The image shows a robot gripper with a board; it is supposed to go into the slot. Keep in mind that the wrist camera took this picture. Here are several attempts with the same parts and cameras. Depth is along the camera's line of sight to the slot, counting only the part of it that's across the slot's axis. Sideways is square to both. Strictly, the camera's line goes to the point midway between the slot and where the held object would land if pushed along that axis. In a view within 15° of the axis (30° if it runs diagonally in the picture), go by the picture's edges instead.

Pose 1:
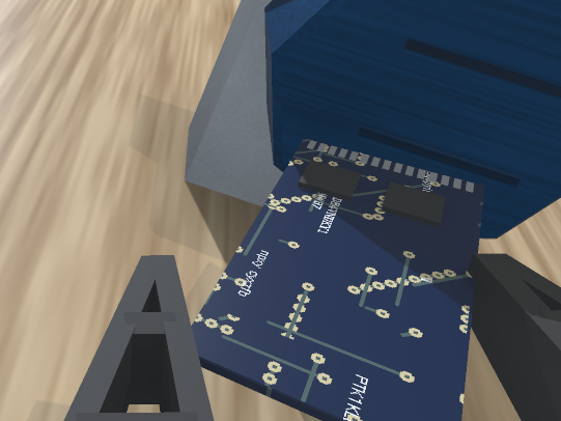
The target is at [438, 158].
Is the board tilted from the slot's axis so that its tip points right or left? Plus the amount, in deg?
16° right

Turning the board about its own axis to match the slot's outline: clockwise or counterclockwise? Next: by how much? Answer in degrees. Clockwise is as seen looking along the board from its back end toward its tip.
15° clockwise

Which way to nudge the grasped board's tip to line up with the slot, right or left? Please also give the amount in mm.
8.8 mm right

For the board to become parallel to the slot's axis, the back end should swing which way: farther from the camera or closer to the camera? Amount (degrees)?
13° farther

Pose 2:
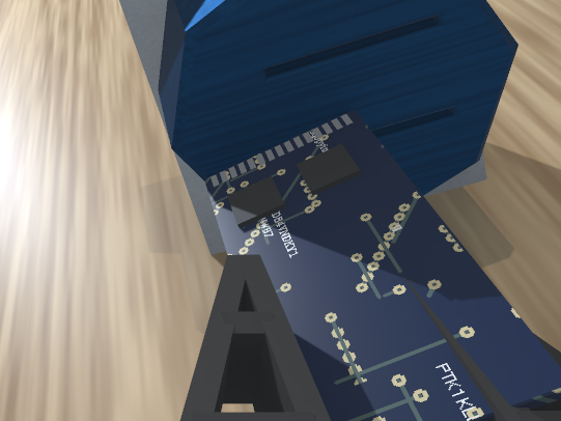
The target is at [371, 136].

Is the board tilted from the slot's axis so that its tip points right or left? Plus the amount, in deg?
1° left

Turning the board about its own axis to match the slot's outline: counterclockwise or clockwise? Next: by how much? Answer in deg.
10° clockwise

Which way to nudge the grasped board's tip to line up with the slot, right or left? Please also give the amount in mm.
16.5 mm right

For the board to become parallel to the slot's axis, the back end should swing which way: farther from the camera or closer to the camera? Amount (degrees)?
2° farther

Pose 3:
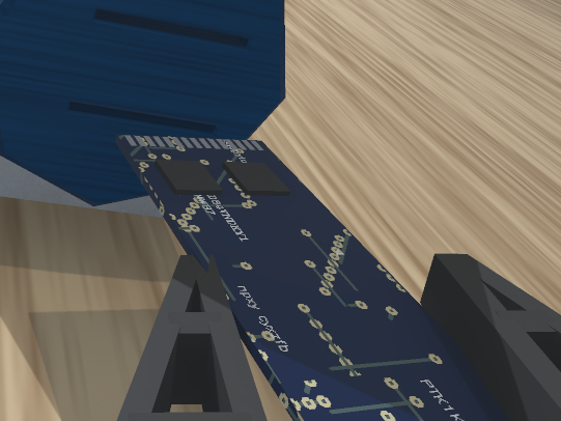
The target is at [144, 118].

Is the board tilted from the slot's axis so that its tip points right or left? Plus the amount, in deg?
7° left

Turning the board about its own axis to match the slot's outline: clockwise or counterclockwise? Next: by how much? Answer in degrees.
2° clockwise

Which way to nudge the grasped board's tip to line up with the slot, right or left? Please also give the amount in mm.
6.4 mm left

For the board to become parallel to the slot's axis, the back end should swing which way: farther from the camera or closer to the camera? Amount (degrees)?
6° closer

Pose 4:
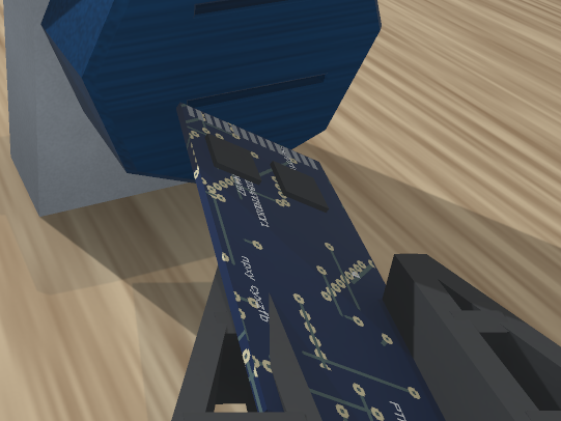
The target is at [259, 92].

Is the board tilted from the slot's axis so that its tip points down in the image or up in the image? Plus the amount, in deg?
13° up

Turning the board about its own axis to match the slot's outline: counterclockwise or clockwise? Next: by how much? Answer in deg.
26° counterclockwise

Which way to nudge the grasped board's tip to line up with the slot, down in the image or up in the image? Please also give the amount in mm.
7.8 mm up

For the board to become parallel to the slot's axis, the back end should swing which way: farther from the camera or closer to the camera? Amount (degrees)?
14° farther

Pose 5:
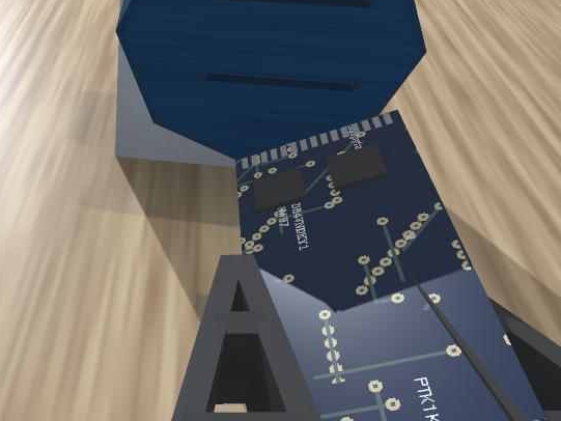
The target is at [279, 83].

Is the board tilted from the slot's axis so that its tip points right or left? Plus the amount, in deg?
0°

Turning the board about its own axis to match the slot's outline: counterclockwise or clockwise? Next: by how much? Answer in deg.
28° clockwise

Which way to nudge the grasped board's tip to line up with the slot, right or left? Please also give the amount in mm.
4.3 mm left

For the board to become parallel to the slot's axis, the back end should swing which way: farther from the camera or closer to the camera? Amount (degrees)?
0°

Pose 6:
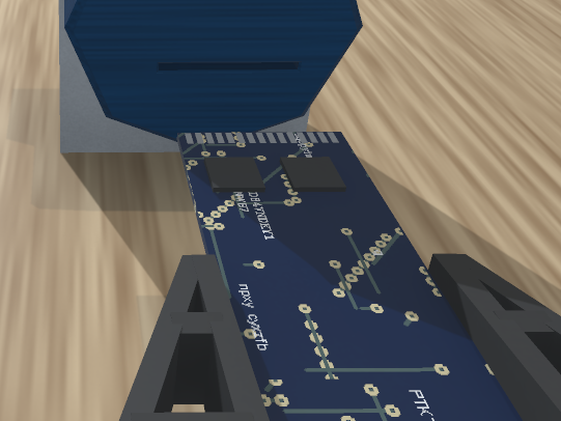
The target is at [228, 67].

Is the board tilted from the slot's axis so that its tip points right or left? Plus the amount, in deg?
0°

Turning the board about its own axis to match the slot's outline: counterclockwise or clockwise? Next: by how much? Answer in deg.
0°

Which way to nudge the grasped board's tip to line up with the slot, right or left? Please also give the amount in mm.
0.0 mm

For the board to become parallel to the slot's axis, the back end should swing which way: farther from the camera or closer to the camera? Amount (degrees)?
0°

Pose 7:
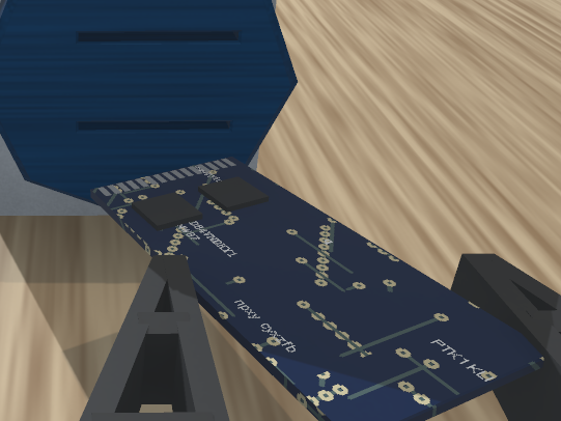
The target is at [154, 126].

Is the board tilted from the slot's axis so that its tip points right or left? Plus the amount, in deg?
25° left

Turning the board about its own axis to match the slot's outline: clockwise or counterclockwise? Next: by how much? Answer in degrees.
0°

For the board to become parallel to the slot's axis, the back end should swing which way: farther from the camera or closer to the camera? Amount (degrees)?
2° farther

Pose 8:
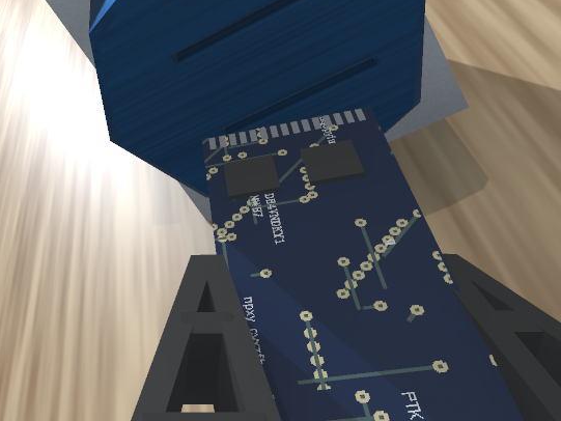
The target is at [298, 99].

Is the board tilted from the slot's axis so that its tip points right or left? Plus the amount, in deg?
2° right

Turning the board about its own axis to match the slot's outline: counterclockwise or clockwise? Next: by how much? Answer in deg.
16° counterclockwise

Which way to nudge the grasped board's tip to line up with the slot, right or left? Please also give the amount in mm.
4.4 mm right

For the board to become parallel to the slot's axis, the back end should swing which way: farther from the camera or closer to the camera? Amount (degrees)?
0°
